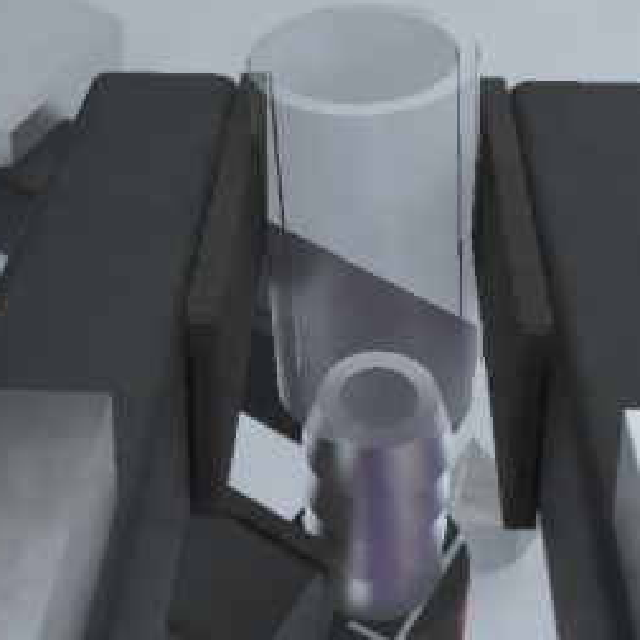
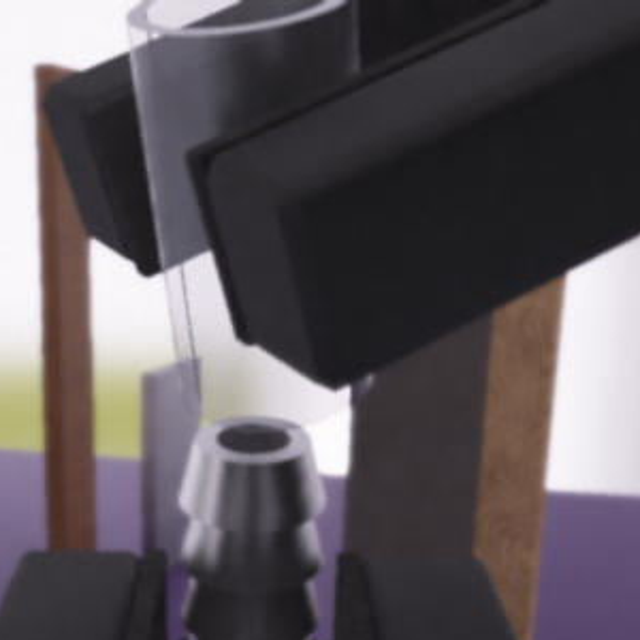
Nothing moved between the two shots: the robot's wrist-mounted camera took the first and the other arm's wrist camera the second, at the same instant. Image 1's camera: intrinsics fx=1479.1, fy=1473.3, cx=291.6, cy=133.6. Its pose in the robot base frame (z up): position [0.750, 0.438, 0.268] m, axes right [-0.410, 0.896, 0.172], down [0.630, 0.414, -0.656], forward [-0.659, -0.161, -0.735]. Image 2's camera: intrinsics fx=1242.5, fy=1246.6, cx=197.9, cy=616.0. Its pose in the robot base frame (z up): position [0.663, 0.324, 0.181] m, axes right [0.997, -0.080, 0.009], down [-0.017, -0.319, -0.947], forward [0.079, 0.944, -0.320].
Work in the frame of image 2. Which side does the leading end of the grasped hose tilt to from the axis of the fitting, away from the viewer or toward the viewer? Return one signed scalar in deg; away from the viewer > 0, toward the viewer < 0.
8
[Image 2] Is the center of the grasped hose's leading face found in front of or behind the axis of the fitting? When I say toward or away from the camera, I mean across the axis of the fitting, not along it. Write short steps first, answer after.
Image 2: leading end at (275, 383), fitting at (253, 438)
Image 1: leading end at (379, 380), fitting at (379, 397)
Let g be the gap along the axis, d the offset away from image 2's camera, and s the offset to the right in image 2
s ≈ 1.9 mm
In image 2 it looks 4.8 mm out along the axis: 0.92 g + 0.4 d = 4.8
In image 1 it looks 0.0 mm across the axis (right is positive): 0.89 d - 0.47 s = 0.0
Solving: g = 4.8 mm, d = 1.0 mm
So: Behind
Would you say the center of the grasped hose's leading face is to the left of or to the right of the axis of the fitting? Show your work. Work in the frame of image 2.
Leading end at (275, 383), fitting at (253, 438)
Gap along the axis ≈ 4.9 mm
Pushed straight on, it lands at (274, 434)
Its miss has a component of 21.0 px to the right
Scale that way ≈ 11.14 px/mm
Offset = 21.0 / 11.14 = 1.9 mm
So: Right
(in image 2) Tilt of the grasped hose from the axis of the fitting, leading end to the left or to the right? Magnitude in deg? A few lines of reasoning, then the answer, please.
Leading end at (275, 383)
20 mm back along its center line: (254, 154)
If it were straight, that would be at (282, 144)
The difference has a component of 28.0 px to the left
At about 12.69 px/mm, that's 28.0 / 12.69 = 2.2 mm
Its tail end leans asin(2.2 / 20) = 6° that way, so its leading end points to the right
So: Right, 6°
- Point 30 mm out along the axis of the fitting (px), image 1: (387, 138)
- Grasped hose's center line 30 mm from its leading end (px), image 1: (363, 68)
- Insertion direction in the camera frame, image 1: [0.02, 0.75, 0.66]
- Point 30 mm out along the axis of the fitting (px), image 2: (259, 76)
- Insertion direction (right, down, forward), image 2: [0.01, 0.85, 0.52]
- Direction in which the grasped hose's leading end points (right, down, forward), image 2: [0.12, 0.77, 0.62]
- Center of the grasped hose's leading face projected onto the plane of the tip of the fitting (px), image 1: (378, 416)
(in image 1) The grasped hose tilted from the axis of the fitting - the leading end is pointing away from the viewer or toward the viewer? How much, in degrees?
Toward, 9°
